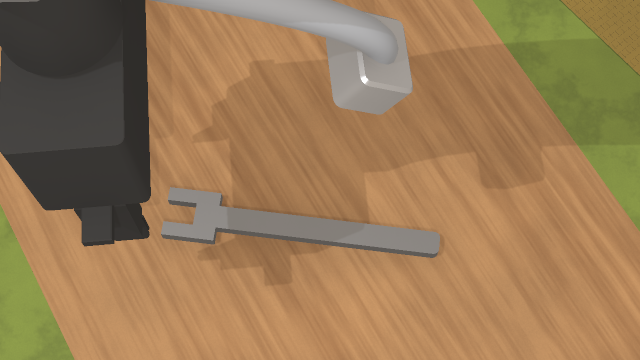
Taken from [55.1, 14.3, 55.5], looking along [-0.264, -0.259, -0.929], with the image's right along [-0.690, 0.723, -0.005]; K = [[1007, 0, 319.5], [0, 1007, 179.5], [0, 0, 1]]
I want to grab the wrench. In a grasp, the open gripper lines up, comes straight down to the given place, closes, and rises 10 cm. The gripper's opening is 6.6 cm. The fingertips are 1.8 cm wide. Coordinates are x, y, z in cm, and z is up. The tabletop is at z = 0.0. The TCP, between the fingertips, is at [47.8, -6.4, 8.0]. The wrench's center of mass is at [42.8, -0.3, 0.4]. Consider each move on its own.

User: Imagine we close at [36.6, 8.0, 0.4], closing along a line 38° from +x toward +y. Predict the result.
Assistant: The fingers miss it, and close on air.

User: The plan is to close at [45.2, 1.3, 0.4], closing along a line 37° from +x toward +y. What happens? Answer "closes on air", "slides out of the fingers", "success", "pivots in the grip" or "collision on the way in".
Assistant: collision on the way in

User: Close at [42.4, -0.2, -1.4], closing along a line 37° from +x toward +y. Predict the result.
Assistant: A finger hits the table on the way in.

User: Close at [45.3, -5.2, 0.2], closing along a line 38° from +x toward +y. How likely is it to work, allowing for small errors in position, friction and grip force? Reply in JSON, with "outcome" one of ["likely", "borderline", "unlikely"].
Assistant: {"outcome": "likely"}

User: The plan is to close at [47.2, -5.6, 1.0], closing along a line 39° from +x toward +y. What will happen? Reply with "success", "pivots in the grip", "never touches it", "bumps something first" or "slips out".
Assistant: never touches it
